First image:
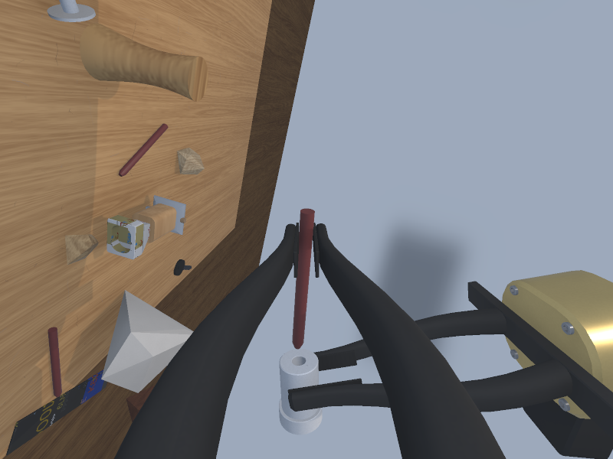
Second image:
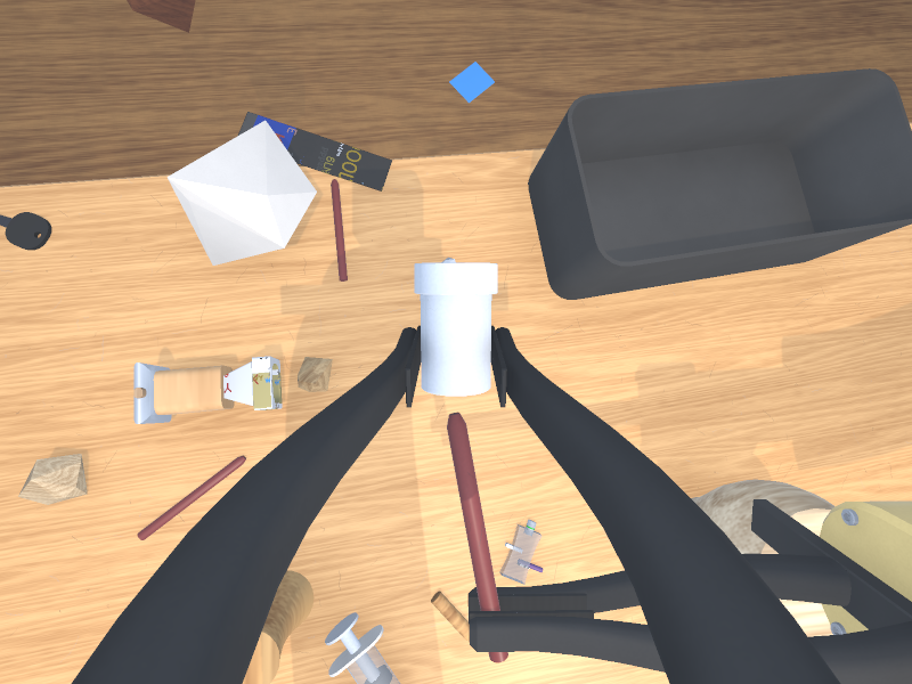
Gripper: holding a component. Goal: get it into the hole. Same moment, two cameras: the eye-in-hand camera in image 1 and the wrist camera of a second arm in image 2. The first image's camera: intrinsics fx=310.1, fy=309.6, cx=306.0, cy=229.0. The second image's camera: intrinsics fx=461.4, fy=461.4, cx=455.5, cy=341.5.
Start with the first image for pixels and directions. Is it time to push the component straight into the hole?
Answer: No. Swing the component's back end 5 degrees left and 11 degrees away from the camera, pivoting on its leading end. Then guide it straight in.
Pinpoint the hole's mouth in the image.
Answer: (298, 360)
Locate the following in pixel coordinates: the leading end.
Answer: (297, 346)
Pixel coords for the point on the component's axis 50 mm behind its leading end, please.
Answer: (304, 257)
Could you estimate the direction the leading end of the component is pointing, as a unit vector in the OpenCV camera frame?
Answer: [-0.07, 0.90, 0.44]
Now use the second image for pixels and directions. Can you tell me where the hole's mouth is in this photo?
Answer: (456, 387)
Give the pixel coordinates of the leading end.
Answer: (454, 413)
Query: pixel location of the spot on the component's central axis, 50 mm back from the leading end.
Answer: (485, 585)
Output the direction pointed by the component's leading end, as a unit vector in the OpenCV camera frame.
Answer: [-0.18, -0.98, -0.05]
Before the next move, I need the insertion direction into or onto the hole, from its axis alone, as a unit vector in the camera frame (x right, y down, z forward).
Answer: [0.00, -0.99, -0.14]
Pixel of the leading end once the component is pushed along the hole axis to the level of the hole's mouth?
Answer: (454, 387)
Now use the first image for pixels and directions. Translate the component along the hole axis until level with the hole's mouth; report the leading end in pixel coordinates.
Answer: (298, 359)
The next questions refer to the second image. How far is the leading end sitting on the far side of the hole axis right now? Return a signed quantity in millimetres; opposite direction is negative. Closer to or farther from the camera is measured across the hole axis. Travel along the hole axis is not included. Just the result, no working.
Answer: 0.3
